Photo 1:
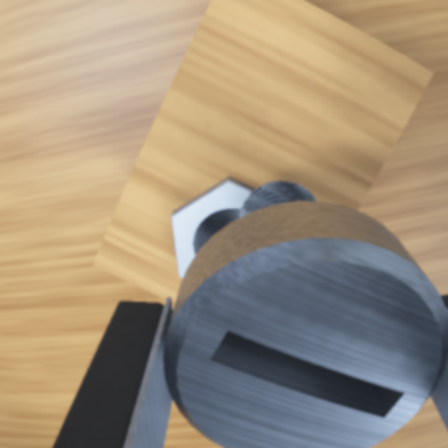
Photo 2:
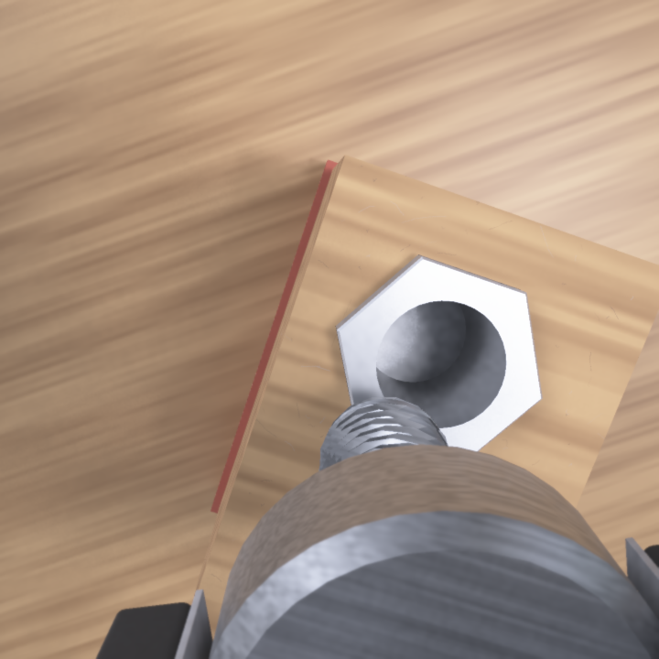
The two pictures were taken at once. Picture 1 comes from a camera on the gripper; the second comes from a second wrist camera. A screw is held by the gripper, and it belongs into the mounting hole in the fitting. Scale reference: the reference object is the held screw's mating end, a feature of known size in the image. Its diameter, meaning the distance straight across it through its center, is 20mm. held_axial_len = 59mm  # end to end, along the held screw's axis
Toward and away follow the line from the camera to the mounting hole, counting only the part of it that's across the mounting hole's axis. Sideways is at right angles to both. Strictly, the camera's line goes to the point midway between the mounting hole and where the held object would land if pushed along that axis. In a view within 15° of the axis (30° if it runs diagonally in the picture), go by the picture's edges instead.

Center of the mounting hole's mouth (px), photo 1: (233,245)
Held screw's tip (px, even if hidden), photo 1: (280,218)
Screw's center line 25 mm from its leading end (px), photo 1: (289,264)
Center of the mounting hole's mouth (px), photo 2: (441,365)
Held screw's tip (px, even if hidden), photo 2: (383,455)
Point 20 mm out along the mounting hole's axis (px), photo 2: (468,398)
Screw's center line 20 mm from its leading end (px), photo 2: (395,515)
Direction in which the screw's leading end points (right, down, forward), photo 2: [0.00, -0.20, 0.98]
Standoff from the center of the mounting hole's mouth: 8 mm
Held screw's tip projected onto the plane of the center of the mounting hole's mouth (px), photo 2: (378,439)
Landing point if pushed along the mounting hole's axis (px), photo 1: (278,206)

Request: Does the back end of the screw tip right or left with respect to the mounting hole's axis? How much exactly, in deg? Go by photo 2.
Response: Left, 2°

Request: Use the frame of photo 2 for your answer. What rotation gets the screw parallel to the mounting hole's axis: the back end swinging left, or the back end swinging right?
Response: Right

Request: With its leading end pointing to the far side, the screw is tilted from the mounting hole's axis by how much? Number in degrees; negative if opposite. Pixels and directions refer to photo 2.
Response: -1

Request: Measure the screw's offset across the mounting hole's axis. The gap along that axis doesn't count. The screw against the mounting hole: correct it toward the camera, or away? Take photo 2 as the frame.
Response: toward the camera

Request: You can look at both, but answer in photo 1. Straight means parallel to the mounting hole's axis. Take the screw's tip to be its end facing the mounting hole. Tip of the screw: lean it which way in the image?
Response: Right

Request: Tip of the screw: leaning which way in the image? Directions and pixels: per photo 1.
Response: Left

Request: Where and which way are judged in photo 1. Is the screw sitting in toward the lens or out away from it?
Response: in

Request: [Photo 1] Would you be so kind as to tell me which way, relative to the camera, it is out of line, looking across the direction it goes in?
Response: Toward the camera
